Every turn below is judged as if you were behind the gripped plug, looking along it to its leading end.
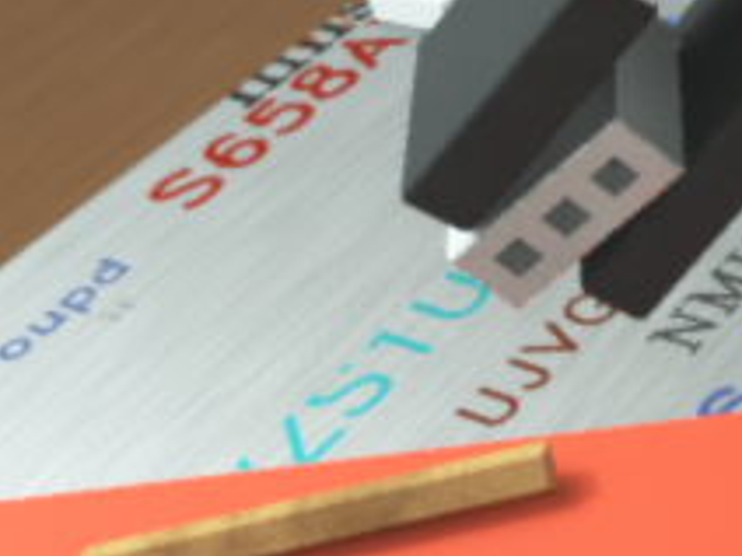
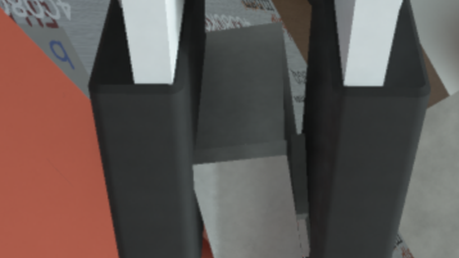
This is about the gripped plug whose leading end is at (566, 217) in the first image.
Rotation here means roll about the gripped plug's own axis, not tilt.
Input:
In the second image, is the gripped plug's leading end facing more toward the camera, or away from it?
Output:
away
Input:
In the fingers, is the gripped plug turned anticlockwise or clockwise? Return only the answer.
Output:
anticlockwise
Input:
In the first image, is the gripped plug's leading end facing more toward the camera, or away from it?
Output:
toward
